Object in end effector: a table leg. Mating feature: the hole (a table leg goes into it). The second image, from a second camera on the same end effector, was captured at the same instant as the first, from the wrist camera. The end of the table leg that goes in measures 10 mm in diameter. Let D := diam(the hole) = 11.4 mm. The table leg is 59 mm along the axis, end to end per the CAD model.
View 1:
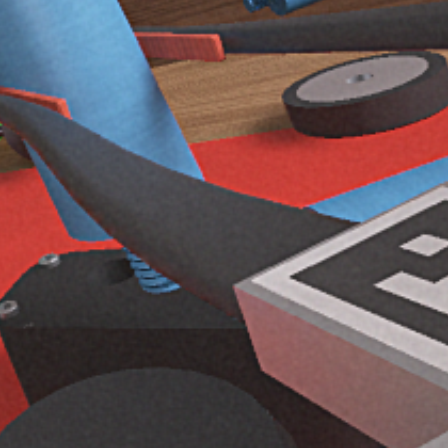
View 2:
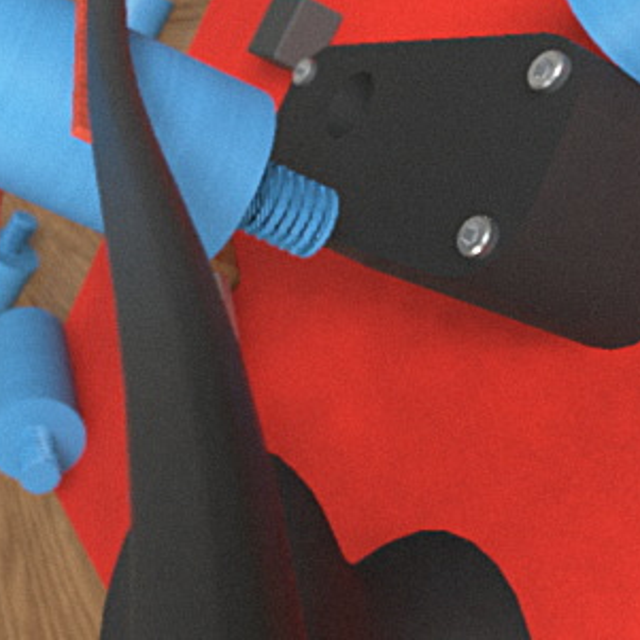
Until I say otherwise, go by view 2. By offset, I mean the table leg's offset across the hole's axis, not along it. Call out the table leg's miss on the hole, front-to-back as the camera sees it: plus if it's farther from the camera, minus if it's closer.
-25.2 mm
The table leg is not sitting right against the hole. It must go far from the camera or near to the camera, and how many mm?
Far from the camera, by 25.2 mm.
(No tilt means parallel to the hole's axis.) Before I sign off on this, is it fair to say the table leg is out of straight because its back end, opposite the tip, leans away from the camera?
Yes
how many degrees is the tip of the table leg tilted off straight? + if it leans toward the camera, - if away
+4°
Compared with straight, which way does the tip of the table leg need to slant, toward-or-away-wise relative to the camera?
Away from the camera
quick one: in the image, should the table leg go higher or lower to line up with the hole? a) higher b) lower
a
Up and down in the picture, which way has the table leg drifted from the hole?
Down
